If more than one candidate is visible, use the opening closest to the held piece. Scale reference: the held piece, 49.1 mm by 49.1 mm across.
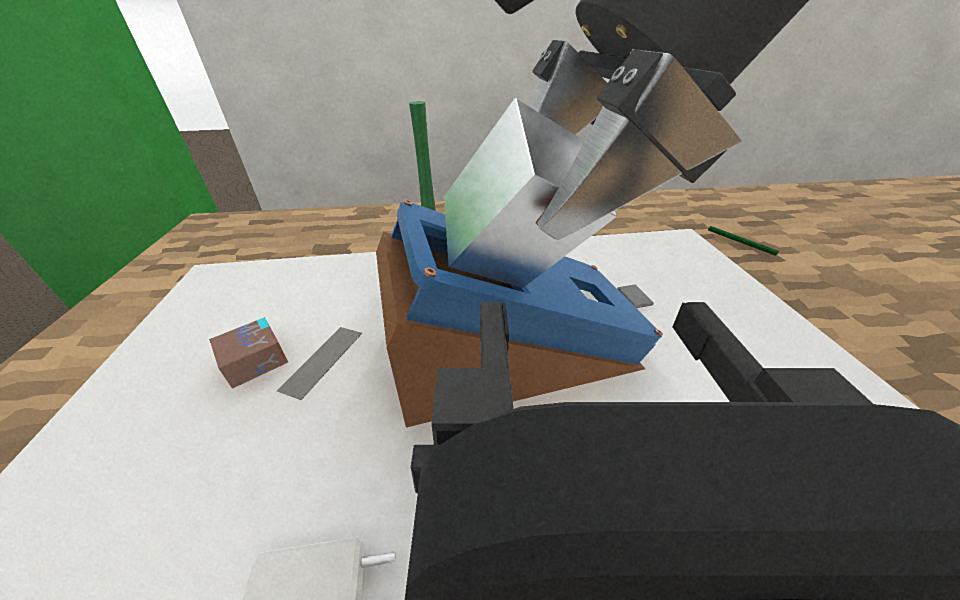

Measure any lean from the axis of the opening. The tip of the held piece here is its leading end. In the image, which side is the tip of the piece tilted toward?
Left
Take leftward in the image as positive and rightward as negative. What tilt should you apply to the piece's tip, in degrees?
-13°
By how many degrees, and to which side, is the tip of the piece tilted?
13° to the left
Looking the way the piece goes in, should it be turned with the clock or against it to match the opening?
With it
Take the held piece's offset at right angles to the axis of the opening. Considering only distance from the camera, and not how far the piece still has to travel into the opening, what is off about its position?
It is too close to the camera
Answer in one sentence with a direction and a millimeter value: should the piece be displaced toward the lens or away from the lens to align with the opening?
It should be displaced 3 mm away from the lens.
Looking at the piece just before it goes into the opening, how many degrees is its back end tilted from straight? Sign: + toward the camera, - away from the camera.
+21°
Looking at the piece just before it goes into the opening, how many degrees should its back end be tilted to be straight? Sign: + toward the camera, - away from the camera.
-21°
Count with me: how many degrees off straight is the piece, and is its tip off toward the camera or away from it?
21 degrees, away from the camera.
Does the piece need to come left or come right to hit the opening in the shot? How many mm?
Left, 2 mm
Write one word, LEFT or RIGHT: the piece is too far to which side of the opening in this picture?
RIGHT
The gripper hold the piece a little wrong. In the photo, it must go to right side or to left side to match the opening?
Left side
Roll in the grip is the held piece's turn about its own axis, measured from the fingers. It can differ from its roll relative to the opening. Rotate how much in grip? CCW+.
-11°
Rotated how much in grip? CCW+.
+11°
